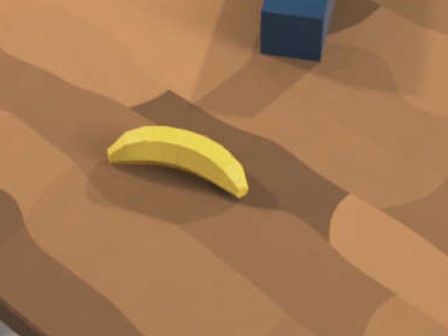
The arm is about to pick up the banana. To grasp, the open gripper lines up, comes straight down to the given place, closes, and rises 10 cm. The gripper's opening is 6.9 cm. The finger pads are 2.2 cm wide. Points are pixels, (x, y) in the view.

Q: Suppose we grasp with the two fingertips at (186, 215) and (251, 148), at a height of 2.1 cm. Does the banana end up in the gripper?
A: No.
